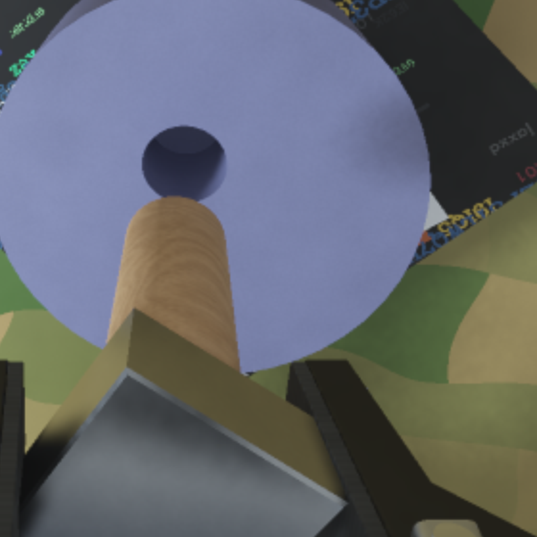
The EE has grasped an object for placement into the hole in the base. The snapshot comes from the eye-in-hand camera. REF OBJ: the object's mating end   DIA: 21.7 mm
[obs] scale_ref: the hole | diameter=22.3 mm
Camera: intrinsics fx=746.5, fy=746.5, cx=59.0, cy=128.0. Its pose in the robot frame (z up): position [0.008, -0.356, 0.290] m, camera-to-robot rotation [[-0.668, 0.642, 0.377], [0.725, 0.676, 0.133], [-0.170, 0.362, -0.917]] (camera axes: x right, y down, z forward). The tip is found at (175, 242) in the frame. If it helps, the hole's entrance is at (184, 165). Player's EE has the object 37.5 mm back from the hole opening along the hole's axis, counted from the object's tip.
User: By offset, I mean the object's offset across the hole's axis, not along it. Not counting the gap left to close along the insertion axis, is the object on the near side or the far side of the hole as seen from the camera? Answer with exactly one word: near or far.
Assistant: far
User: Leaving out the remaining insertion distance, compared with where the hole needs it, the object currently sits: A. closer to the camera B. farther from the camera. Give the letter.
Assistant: B
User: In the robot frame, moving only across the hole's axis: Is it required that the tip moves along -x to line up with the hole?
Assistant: yes
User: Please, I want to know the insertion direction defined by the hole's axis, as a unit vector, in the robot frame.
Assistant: [0.00, 0.00, -1.00]
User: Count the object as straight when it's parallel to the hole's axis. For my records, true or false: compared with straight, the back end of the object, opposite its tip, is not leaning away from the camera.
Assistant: True
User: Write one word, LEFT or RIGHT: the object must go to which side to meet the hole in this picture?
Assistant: RIGHT
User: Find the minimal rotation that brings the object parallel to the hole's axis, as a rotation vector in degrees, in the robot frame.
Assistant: [-3, 3, 0]
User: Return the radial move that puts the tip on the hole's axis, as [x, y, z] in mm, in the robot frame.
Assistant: [-2.2, -0.4, 0.0]
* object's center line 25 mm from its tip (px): (173, 300)
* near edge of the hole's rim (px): (186, 125)
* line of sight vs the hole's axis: 24.0 deg
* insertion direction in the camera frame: [0.17, -0.36, 0.92]
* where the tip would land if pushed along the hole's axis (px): (179, 171)
